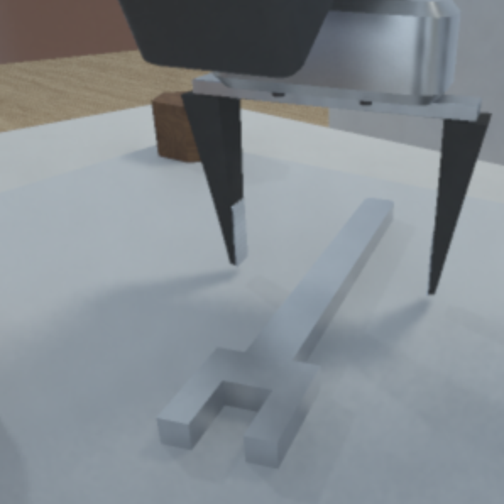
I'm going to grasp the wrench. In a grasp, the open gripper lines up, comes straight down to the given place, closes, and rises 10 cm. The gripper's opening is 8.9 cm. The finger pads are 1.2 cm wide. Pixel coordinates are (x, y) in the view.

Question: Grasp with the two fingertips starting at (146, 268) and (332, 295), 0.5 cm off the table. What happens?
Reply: A finger hits the wrench on the way in.
